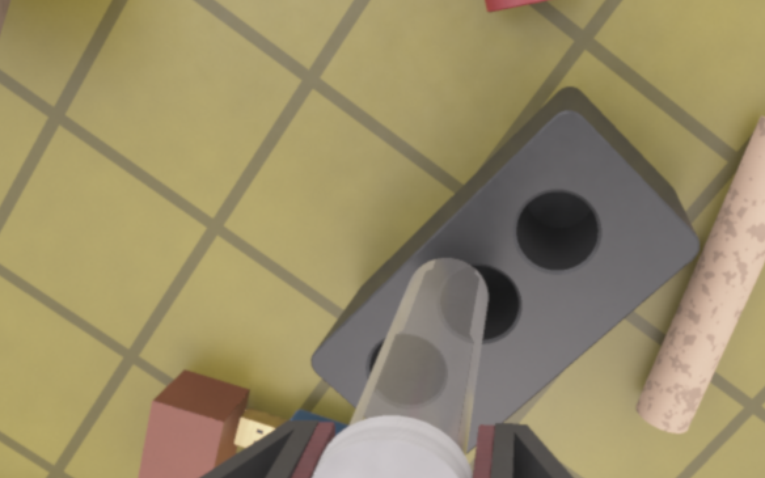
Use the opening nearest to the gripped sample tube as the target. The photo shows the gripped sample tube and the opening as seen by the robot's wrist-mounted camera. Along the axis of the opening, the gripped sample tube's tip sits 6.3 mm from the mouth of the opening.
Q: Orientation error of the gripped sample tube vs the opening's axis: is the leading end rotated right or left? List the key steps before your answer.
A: Leading end at [447, 294]
50 mm back along its center line: [412, 423]
If it were straight, that would be at [393, 425]
The difference has a component of 16.9 px right
At about 7.65 px/mm, that's 16.9 / 7.65 = 2.2 mm
Its tail end leans asin(2.2 / 50) = 3° that way, so its leading end points left
=> Left

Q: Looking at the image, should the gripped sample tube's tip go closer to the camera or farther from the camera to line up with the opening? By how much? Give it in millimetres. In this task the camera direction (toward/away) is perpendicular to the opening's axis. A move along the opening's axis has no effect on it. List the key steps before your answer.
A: Leading end at [447, 294], opening at [479, 304]
Gap along the axis ≈ 6.3 mm
Pushed straight in, it lands at [452, 283]
Its miss has a component of 11.0 px closer to the camera
Scale that way ≈ 4.8 px/mm
Offset = 11.0 / 4.8 = 2.3 mm
=> Farther, 2.3 mm

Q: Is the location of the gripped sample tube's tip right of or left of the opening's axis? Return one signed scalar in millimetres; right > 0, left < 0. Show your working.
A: Leading end at [447, 294], opening at [479, 304]
Gap along the axis ≈ 6.3 mm
Pushed straight in, it lands at [452, 283]
Its miss has a component of 32.2 px left
Scale that way ≈ 5.15 px/mm
Offset = 32.2 / 5.15 = 6.3 mm
=> -6.3

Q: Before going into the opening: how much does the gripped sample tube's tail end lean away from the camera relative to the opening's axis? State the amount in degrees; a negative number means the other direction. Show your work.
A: Leading end at [447, 294]
50 mm back along its center line: [412, 423]
If it were straight, that would be at [393, 425]
The difference has a component of 7.8 px closer to the camera
At about 6.69 px/mm, that's 7.8 / 6.69 = 1.2 mm
Its tail end leans asin(1.2 / 50) = 1° that way, so its leading end points farther from the camera
=> -1

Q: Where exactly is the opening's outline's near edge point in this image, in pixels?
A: [492, 269]

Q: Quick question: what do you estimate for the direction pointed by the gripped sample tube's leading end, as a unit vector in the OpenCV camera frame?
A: [0.02, -0.31, 0.95]

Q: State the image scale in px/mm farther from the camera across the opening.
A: 4.8

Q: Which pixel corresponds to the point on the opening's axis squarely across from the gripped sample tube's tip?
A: [475, 316]

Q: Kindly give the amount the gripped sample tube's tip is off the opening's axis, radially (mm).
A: 6.7 mm
